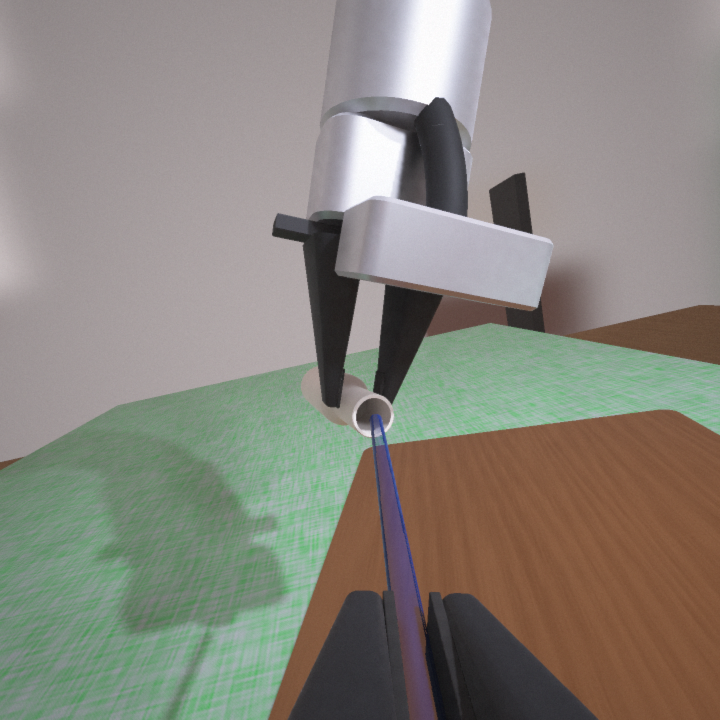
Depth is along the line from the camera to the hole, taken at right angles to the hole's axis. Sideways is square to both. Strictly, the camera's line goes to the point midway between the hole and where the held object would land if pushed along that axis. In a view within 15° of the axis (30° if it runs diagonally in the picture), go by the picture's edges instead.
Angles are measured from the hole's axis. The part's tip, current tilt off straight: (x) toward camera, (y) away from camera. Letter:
y

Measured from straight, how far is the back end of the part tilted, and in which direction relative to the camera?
11°, toward the camera

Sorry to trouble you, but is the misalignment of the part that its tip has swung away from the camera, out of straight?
Yes

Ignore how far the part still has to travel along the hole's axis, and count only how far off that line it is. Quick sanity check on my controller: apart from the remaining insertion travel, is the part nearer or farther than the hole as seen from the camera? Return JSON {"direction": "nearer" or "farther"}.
{"direction": "nearer"}

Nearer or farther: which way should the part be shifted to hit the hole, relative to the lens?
Farther

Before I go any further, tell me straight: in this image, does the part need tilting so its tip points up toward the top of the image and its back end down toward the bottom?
No

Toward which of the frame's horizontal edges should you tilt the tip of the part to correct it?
Toward the bottom edge

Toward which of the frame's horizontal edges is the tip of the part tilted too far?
Toward the top edge
